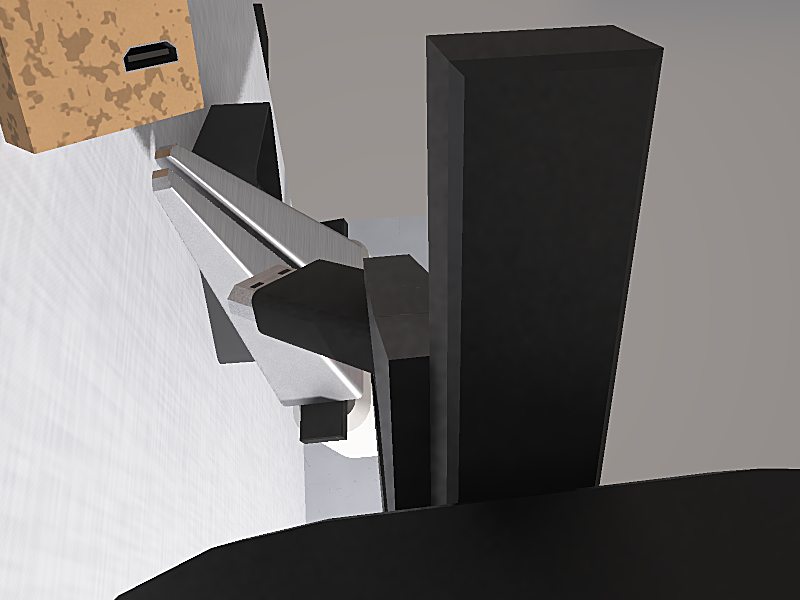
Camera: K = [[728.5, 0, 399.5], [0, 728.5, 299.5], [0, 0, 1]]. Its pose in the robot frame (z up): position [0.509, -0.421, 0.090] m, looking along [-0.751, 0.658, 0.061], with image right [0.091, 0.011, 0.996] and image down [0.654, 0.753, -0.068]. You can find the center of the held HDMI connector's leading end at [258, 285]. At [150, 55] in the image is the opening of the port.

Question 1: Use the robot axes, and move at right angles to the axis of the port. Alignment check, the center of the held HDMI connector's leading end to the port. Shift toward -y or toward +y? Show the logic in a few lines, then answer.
Move toward the bottom of the picture ≈ -37.9 mm, along [0.51, 0.78, -0.37]
Move further from the camera ≈ 12.1 mm, along [-0.49, 0.61, 0.62]
y: -37.9 × 0.78 + 12.1 × 0.61 = -22.2 mm
So: -y
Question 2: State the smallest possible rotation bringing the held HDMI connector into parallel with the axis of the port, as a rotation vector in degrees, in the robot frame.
[-5, 1, 5]
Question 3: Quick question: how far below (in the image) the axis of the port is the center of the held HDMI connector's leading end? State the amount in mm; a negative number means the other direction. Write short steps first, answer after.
Tip at [258, 285], port at [150, 55]
Gap along the axis ≈ 71.6 mm
Pushed straight in, it lands at [62, 194]
Its miss has a component of 159.7 px toward the bottom of the picture
Scale that way ≈ 4.21 px/mm
Offset = 159.7 / 4.21 = 37.9 mm
So: 37.9
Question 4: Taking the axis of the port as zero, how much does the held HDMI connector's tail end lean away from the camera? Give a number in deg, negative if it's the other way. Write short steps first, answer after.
If it were straight, the held HDMI connector would be seen about 44° from end-on
It's seen about 39° from end-on
Its tail end leans 44 - 39 = 5° nearer to the camera, so its tip points further from the camera
So: -5
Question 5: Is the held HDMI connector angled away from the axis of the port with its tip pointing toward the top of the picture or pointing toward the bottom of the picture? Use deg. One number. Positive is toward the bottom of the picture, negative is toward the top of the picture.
6
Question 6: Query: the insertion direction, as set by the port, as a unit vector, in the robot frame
[-0.71, 0.14, -0.70]
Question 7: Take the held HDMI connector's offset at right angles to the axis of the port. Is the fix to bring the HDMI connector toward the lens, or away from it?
Away from the lens, 12.1 mm.
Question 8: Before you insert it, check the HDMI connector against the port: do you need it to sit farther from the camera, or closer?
Farther
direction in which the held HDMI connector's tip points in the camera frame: [-0.74, -0.19, 0.64]
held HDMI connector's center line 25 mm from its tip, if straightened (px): [359, 332]
